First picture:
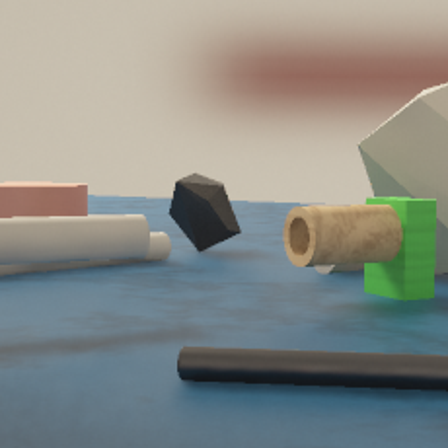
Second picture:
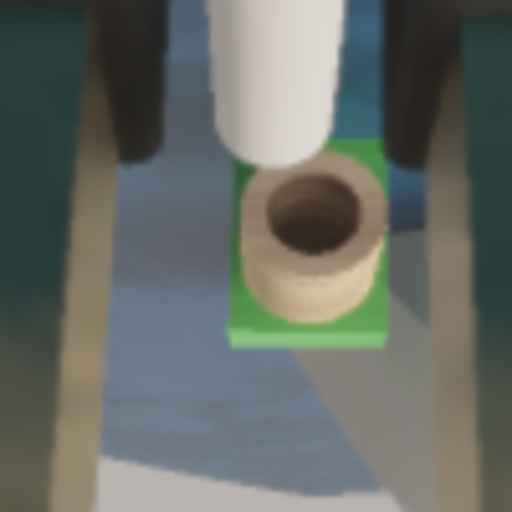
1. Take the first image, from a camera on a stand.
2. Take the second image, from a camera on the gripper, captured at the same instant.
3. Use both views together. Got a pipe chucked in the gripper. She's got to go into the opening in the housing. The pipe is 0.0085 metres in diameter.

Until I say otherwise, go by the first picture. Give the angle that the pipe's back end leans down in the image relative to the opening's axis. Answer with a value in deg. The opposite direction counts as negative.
0
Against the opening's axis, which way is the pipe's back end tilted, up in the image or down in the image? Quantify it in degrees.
0 degrees
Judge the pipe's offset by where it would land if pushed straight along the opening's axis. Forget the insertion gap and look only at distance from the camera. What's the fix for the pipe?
Move it away from the camera.
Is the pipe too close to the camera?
Yes.
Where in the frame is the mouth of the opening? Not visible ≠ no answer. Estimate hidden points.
(299, 236)
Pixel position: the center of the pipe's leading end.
(141, 236)
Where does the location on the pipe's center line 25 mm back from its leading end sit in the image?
(13, 240)
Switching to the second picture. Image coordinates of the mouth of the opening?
(313, 212)
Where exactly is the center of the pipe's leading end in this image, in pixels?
(273, 116)
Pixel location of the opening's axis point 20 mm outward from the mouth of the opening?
(319, 158)
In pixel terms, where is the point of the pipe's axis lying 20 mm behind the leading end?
(274, 32)
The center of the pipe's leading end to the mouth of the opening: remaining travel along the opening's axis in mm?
38.5 mm
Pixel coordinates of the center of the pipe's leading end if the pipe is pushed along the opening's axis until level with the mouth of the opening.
(270, 229)
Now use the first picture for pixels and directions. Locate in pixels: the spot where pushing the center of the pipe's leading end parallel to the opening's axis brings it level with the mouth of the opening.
(308, 229)
